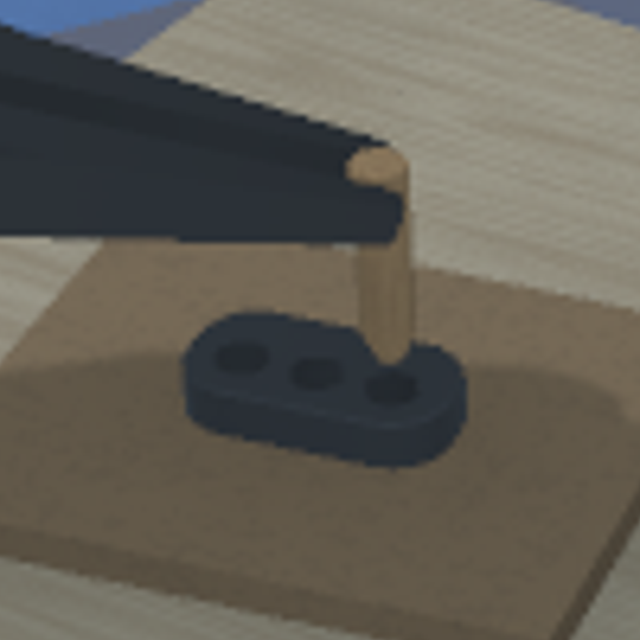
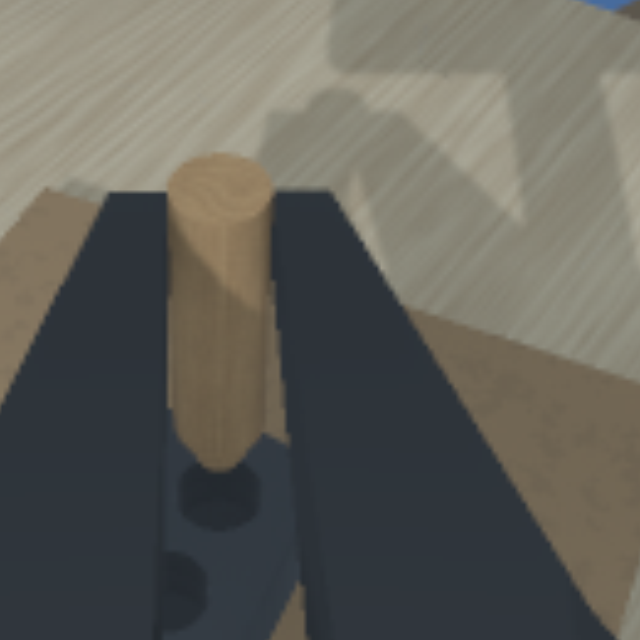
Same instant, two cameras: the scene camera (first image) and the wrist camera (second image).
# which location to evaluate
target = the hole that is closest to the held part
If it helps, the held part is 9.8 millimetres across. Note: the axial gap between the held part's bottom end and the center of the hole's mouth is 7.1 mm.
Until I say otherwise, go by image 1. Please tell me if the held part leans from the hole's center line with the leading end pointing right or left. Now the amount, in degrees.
0°
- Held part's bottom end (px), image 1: (390, 355)
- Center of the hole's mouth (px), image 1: (391, 389)
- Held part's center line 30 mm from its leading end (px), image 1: (381, 210)
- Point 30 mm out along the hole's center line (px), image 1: (384, 245)
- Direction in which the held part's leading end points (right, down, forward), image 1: [-0.06, 0.79, 0.61]
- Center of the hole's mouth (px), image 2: (219, 493)
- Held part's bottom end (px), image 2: (219, 453)
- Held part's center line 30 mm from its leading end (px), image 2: (219, 259)
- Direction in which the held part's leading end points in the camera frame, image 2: [-0.01, 0.76, 0.65]
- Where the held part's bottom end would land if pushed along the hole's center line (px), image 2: (219, 493)
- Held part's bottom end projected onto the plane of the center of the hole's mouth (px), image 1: (391, 389)
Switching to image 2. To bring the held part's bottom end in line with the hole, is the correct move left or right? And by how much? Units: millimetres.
0.0 mm
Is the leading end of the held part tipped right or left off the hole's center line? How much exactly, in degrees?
0°
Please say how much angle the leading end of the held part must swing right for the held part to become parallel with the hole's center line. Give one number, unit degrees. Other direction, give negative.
0
